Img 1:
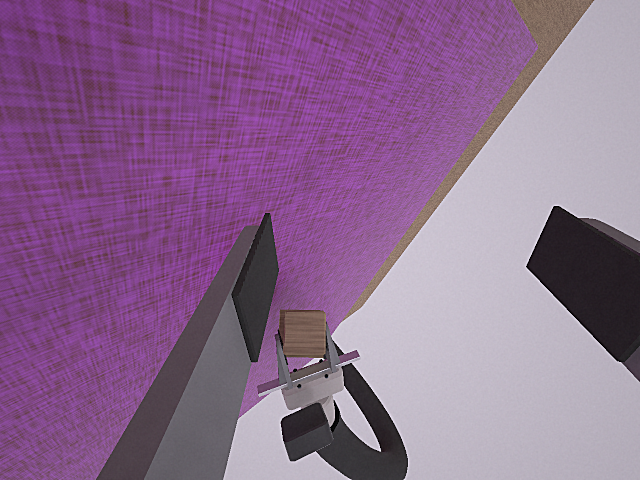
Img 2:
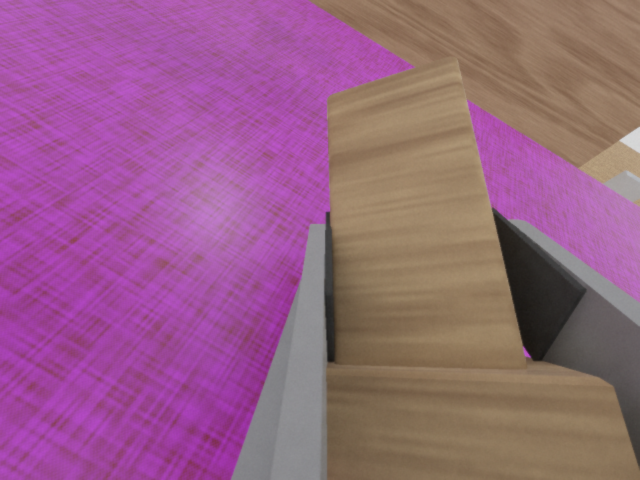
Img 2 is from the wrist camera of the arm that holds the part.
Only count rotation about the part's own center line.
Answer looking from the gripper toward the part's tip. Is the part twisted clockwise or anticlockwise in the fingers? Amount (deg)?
anticlockwise, 19 deg
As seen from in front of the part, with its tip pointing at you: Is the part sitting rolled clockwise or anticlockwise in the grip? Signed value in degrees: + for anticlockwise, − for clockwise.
-19
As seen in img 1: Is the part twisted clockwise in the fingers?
yes
